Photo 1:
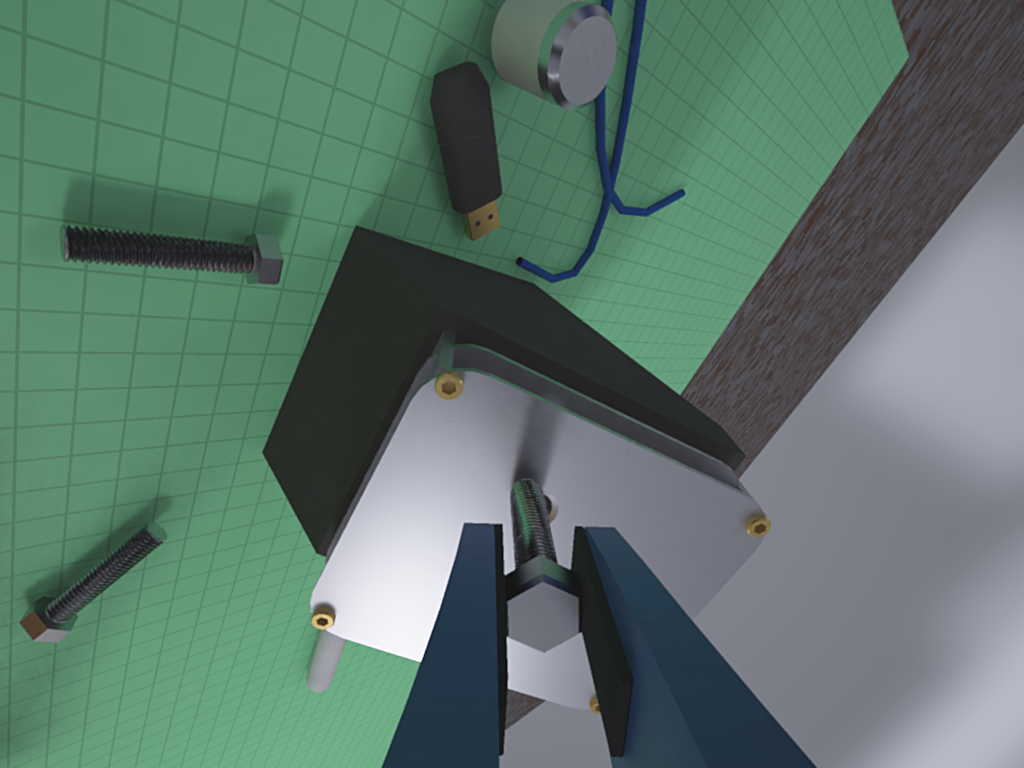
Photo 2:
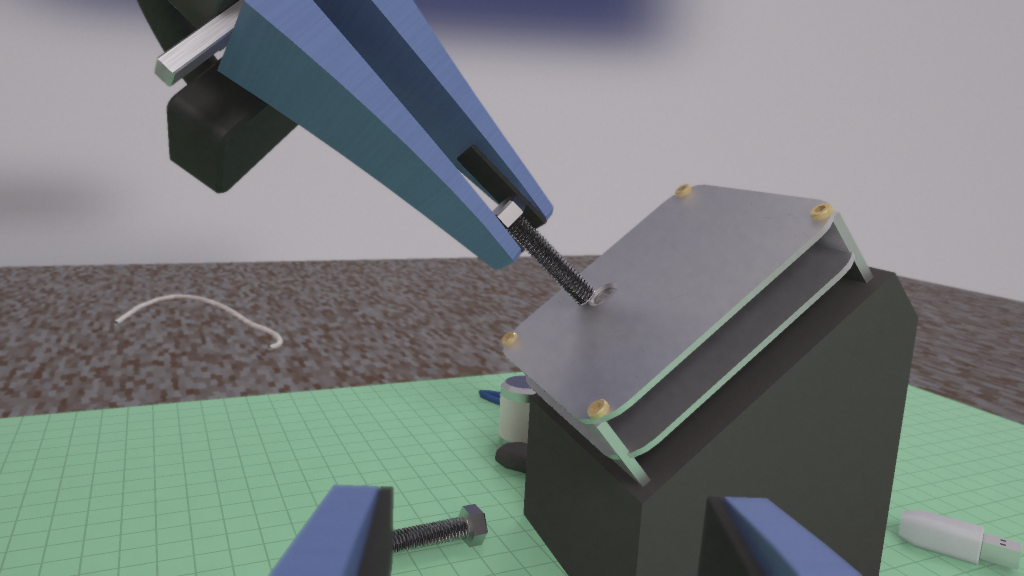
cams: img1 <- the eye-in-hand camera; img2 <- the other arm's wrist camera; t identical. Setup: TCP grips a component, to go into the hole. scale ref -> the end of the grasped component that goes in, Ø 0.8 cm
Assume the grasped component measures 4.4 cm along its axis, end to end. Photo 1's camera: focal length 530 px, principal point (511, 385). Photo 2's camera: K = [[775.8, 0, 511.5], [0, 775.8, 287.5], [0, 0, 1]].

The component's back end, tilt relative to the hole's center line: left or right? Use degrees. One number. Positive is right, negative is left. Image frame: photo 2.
-8.3
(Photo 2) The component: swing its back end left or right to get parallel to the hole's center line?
right
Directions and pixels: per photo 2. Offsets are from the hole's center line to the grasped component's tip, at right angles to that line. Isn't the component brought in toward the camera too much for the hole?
No
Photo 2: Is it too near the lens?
No
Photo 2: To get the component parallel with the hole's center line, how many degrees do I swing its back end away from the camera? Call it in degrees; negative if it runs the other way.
-7.2
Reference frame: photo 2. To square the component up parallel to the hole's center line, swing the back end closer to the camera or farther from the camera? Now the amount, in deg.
7.2° closer
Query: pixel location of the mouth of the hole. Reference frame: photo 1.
(534, 509)
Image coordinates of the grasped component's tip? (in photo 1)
(526, 493)
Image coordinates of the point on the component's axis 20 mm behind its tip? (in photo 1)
(532, 538)
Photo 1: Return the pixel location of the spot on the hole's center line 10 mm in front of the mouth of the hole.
(538, 538)
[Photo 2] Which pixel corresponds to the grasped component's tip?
(587, 298)
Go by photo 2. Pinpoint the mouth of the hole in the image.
(603, 293)
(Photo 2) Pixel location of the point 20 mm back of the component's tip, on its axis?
(547, 257)
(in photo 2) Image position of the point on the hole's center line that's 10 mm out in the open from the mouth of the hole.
(587, 271)
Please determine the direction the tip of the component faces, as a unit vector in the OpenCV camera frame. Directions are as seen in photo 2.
[0.69, 0.69, 0.22]
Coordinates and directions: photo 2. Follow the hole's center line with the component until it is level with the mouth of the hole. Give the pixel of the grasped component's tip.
(588, 299)
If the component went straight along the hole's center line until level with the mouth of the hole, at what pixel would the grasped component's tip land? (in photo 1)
(526, 491)
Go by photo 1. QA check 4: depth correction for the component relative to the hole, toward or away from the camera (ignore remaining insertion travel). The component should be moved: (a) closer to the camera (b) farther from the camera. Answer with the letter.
b
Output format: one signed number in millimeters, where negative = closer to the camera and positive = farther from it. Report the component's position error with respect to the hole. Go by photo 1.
-5.6
